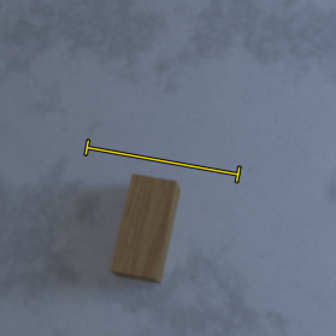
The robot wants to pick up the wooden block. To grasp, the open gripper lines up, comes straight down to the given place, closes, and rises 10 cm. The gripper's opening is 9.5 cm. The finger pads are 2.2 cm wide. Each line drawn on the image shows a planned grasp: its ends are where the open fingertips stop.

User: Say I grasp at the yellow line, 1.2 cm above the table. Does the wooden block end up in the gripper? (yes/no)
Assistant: no
